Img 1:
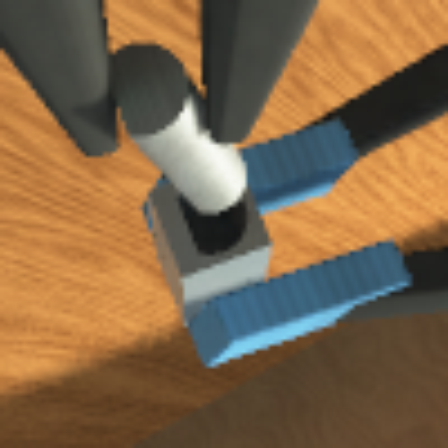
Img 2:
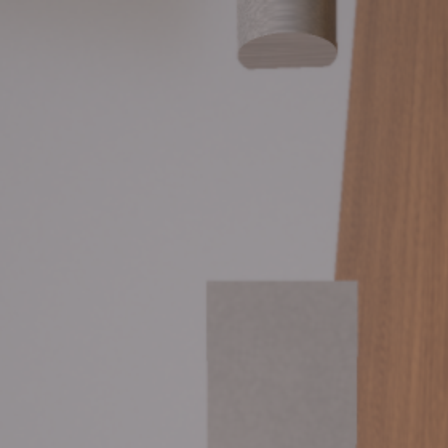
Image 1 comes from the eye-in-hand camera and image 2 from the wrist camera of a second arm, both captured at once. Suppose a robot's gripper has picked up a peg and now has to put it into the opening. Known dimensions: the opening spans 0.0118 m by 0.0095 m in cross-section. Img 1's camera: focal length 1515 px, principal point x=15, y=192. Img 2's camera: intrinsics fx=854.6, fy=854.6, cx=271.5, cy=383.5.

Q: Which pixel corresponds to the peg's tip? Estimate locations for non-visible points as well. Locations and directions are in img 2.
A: x=287, y=55
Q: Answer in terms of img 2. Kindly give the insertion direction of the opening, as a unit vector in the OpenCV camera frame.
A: [0.00, 1.00, 0.10]
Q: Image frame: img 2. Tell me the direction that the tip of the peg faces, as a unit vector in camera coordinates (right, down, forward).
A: [0.01, 1.00, -0.06]
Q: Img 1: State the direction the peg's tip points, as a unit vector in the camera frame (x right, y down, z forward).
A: [0.26, 0.16, 0.95]
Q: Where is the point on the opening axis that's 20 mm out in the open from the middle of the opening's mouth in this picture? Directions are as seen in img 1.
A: x=210, y=185
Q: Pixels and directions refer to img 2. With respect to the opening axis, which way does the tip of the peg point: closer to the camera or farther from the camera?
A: Closer
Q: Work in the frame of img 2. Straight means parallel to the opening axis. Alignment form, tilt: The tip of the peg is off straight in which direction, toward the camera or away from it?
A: The tip is off straight by 9° toward the camera.
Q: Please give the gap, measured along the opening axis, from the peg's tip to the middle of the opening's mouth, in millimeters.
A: 23.2 mm
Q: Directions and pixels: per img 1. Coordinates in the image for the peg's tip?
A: x=209, y=176
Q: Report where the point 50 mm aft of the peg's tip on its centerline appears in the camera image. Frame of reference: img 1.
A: x=145, y=96
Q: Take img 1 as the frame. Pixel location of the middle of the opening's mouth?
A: x=209, y=217
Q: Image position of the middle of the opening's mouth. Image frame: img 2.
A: x=281, y=282
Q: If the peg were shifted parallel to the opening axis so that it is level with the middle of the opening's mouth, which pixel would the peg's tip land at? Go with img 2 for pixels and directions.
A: x=287, y=282
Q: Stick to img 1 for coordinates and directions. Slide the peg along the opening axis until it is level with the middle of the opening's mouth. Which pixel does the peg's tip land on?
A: x=208, y=213
